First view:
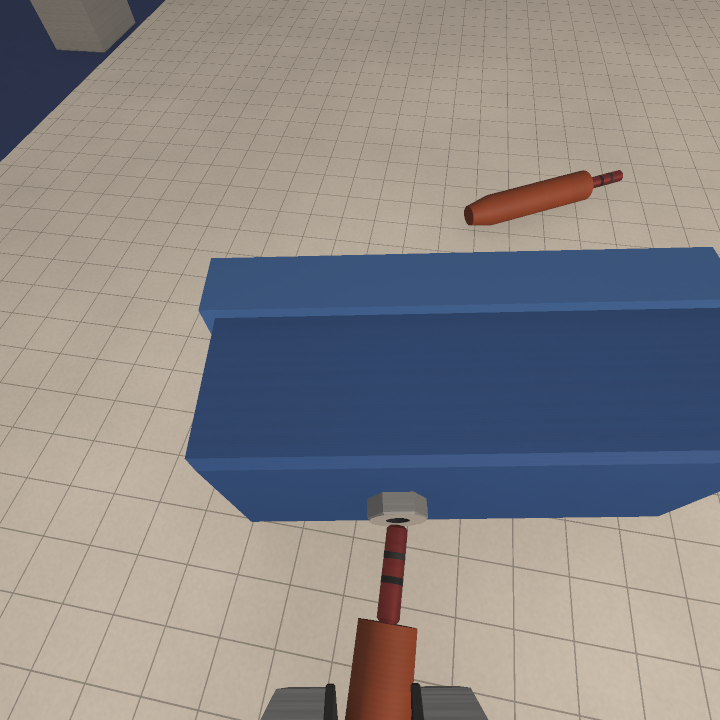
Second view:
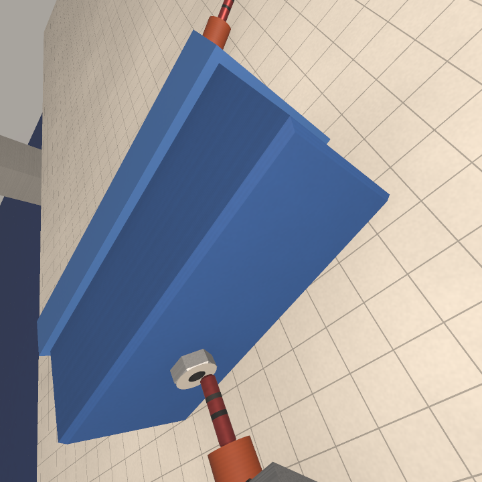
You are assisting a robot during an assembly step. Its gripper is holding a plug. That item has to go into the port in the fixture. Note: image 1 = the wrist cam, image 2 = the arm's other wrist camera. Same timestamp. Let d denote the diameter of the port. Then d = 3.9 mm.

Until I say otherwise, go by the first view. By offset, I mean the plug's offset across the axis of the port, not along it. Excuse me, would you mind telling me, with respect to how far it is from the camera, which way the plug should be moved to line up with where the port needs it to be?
Nearer the camera

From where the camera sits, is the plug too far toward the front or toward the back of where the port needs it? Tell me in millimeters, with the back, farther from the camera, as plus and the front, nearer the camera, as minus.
+2.6 mm

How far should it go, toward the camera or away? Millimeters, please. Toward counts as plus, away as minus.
+2.6 mm

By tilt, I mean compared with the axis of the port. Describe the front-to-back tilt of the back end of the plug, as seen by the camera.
Leaning away from the camera

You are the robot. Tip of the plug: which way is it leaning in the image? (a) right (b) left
a

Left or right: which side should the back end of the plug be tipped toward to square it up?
Right
